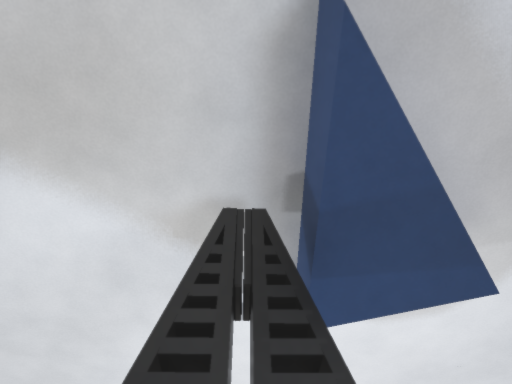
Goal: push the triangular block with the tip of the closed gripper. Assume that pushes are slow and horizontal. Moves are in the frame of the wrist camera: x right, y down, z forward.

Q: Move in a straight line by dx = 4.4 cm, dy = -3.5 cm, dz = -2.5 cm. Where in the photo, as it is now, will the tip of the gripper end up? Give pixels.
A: (417, 98)

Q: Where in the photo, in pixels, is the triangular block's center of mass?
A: (373, 219)

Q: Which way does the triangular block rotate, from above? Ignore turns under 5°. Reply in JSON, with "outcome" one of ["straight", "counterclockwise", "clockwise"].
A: {"outcome": "clockwise"}

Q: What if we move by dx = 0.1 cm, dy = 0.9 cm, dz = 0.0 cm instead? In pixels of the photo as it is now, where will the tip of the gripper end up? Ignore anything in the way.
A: (248, 254)

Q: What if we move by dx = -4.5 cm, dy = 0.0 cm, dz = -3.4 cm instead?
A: (40, 241)

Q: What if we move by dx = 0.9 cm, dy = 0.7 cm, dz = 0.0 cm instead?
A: (272, 248)

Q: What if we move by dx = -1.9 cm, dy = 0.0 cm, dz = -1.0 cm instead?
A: (178, 229)
